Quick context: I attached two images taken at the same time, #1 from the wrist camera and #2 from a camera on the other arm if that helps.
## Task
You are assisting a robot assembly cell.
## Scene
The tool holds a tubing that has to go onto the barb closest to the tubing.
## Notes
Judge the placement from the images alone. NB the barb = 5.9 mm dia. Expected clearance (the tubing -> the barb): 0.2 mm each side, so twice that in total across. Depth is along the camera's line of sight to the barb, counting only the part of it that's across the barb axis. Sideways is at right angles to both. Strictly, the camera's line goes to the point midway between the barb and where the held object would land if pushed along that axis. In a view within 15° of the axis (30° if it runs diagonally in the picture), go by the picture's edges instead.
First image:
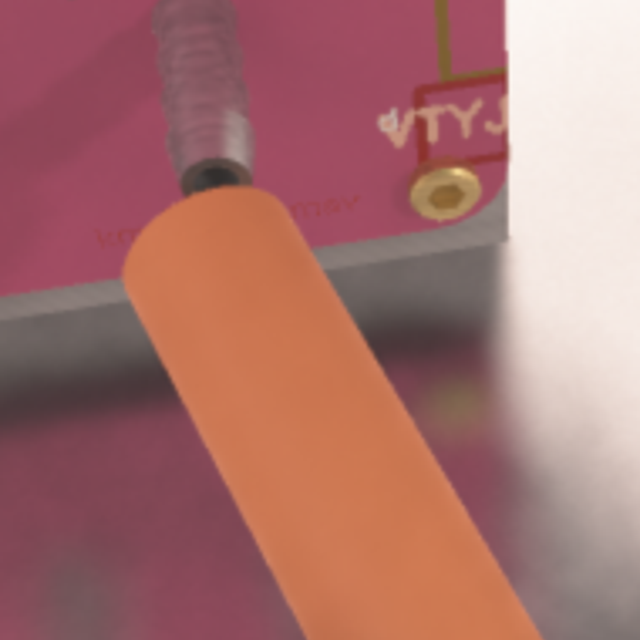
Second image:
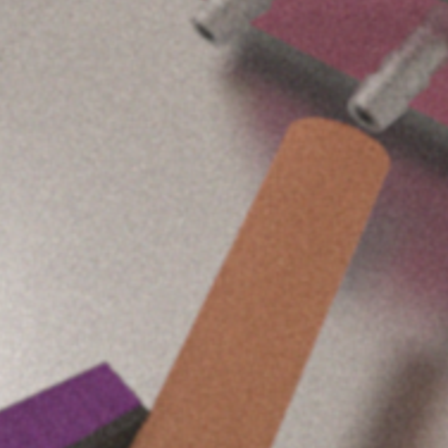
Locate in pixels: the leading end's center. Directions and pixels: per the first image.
[206, 251]
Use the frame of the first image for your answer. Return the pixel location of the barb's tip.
[216, 184]
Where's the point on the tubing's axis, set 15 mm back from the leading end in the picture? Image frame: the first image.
[304, 425]
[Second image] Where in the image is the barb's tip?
[364, 117]
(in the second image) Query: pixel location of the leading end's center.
[340, 145]
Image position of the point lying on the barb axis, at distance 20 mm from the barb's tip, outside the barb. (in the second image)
[233, 259]
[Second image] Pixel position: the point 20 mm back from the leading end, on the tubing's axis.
[263, 316]
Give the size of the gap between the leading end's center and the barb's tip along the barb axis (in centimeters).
0.32
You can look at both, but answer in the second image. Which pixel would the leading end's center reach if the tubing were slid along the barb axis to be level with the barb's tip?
[359, 125]
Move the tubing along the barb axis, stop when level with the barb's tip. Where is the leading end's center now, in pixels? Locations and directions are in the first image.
[202, 215]
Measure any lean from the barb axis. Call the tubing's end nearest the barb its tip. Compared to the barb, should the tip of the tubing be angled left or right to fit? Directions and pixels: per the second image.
Right.
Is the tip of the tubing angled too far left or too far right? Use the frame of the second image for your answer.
Too far left
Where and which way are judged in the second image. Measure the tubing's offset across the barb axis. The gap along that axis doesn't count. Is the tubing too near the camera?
No
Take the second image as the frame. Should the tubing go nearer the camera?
Yes
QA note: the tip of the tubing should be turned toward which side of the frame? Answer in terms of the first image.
Right
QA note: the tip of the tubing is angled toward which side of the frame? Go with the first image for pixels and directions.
Left
